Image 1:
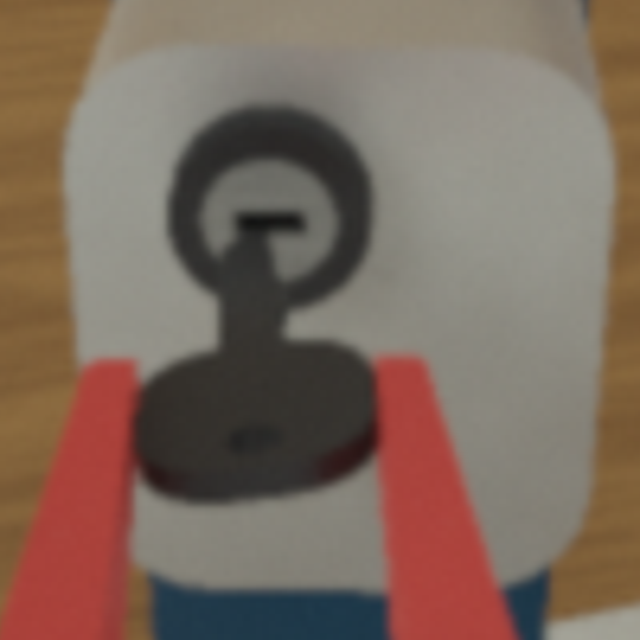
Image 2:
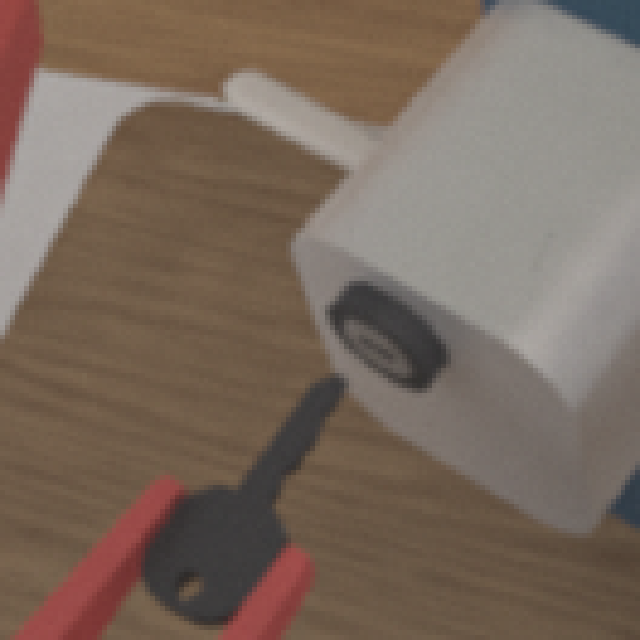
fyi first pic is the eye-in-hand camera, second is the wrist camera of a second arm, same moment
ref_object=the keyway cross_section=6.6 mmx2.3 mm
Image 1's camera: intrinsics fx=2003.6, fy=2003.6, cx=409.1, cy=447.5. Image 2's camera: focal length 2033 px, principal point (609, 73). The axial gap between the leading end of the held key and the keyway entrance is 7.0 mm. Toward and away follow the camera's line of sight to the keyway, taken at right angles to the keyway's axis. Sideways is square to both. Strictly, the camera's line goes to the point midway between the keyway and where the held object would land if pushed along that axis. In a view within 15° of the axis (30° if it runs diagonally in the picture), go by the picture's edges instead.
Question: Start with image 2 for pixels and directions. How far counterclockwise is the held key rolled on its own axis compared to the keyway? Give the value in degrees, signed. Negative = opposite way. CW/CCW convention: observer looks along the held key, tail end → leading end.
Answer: 7

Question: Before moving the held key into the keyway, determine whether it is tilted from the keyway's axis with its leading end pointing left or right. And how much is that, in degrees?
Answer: Left, 3°
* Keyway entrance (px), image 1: (269, 222)
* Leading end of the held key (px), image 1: (256, 240)
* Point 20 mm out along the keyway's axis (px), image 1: (255, 326)
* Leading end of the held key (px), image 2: (342, 378)
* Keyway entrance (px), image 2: (377, 348)
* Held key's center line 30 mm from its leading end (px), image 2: (216, 553)
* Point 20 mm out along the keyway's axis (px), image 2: (290, 456)
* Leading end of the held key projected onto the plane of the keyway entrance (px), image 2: (372, 341)
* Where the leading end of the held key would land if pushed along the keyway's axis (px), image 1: (261, 206)
